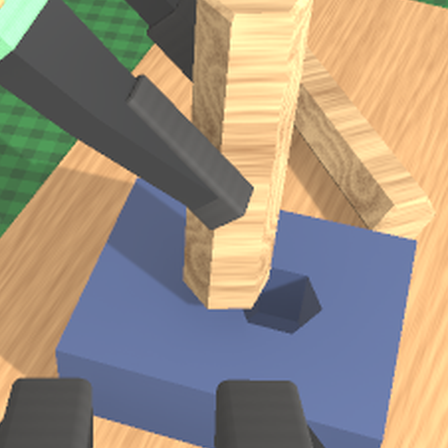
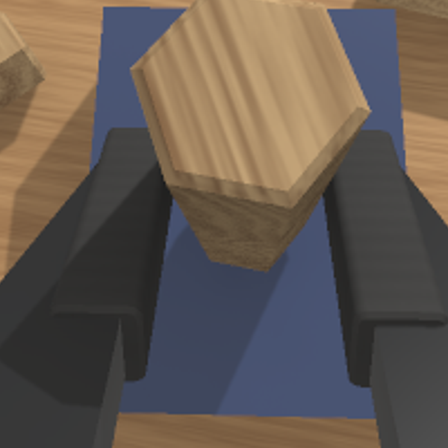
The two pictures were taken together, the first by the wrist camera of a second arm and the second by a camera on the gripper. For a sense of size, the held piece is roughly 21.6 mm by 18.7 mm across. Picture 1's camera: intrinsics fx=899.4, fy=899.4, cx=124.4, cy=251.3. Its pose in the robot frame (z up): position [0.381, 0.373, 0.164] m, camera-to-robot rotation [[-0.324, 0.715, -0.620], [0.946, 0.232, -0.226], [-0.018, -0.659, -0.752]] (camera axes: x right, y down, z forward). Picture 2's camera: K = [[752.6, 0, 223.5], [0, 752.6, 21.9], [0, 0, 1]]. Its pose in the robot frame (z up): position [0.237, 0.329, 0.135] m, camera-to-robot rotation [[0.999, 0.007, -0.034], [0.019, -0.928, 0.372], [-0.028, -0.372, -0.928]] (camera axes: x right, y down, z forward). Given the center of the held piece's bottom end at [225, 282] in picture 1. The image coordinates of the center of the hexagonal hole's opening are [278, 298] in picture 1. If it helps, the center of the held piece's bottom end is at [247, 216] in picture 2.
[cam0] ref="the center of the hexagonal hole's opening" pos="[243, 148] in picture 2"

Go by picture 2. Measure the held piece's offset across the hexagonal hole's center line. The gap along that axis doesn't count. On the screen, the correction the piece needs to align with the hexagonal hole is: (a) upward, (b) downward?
(a) upward
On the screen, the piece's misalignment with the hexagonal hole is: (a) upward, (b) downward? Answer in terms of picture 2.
(b) downward
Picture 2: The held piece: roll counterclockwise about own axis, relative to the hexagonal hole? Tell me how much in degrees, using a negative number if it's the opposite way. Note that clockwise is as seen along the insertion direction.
20
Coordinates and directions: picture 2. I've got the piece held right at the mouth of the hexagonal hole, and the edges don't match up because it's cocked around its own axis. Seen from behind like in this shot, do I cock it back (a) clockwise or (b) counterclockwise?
a
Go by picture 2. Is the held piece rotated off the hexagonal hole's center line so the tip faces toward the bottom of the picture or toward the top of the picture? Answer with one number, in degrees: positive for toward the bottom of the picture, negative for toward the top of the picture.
0
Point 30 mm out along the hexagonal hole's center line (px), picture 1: [292, 217]
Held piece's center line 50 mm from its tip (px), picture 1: [241, 132]
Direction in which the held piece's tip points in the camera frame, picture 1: [0.02, 0.66, 0.75]
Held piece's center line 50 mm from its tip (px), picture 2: [248, 165]
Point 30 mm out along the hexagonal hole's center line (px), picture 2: [243, 109]
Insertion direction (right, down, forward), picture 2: [0.03, 0.37, 0.93]
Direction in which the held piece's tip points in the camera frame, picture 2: [0.03, 0.37, 0.93]
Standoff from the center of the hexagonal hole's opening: 2.6 mm
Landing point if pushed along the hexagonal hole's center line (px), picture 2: [247, 218]
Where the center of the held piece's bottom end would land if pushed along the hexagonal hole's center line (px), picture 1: [224, 288]
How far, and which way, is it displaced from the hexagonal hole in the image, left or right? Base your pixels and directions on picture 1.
13.7 mm left
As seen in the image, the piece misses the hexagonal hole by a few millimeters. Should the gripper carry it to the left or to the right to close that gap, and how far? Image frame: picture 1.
To the right, 13.7 mm
